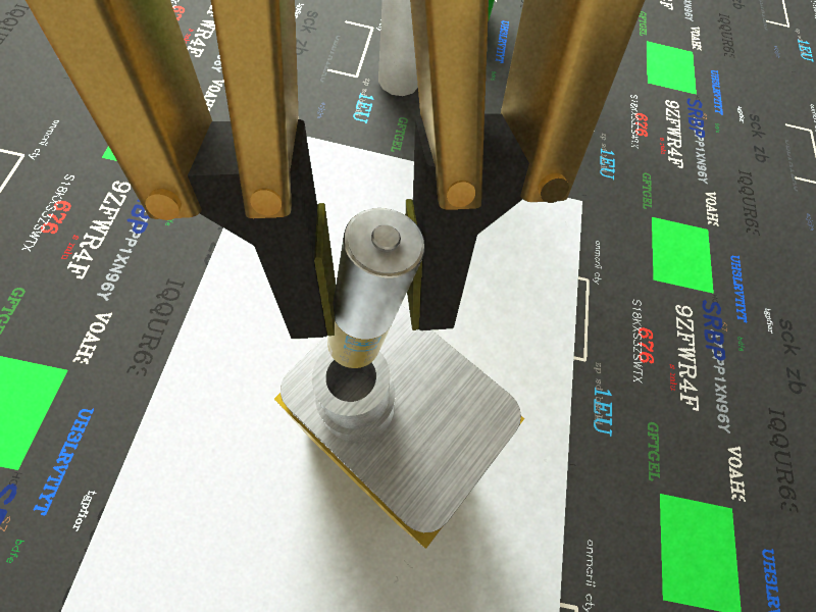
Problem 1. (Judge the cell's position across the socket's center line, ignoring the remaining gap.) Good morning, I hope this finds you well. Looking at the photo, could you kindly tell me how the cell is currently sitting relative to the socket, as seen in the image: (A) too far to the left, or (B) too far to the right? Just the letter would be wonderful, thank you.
B
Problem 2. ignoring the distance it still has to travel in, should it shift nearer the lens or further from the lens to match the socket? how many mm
nearer the lens, 3.3 mm
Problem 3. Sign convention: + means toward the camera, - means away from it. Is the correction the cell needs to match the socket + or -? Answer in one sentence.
The correction is +.
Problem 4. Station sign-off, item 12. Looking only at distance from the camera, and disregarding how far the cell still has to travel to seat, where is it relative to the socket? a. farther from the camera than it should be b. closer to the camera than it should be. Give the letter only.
a
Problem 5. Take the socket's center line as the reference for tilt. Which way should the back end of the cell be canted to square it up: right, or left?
It should be canted left.
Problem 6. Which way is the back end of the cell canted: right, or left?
It's canted right.
